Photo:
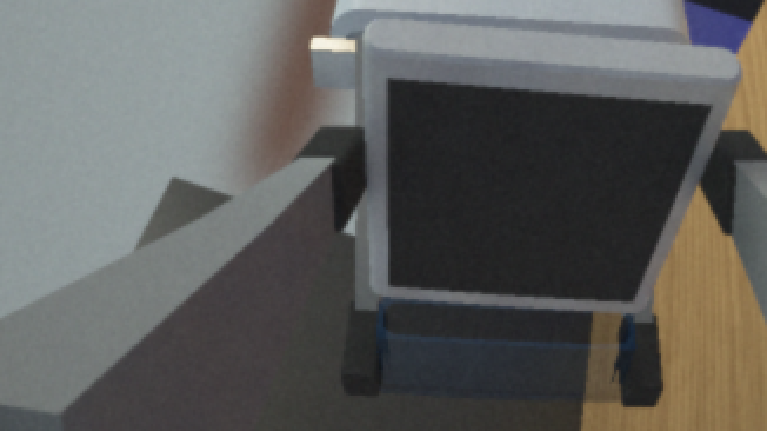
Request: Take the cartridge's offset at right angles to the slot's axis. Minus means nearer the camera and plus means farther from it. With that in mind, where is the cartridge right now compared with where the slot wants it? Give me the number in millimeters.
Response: -7.0 mm
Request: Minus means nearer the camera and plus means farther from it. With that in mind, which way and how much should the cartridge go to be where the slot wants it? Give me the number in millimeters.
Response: +7.0 mm
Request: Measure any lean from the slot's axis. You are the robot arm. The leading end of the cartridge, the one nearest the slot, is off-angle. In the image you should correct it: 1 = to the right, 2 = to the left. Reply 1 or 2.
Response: 1
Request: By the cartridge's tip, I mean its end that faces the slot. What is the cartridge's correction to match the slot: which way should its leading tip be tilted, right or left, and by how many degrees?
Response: Right, 2.3 degrees
